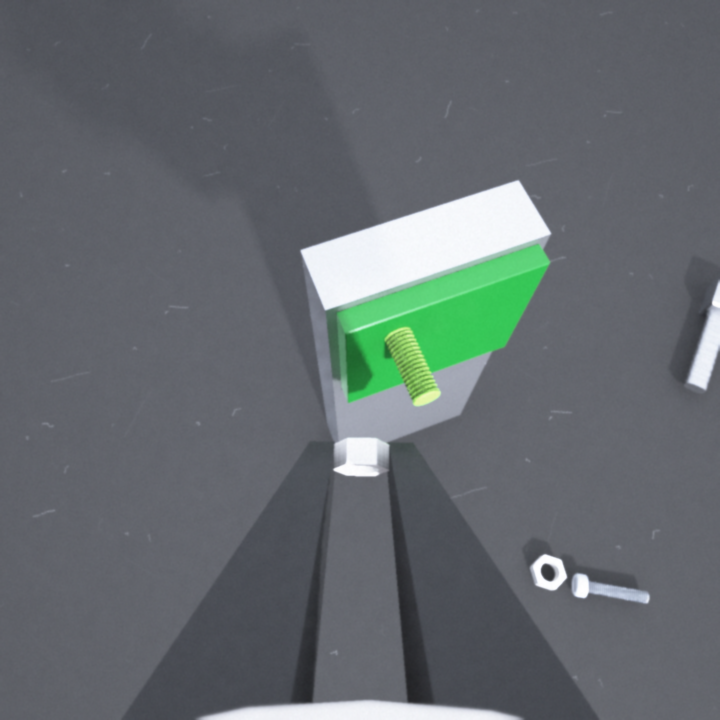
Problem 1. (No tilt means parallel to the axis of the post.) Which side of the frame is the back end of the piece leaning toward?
Left
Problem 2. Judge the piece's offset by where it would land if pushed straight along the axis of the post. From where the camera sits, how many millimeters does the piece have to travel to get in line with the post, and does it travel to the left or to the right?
20.6 mm, to the right
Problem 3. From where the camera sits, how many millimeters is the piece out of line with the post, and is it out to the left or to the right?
20.6 mm, to the left
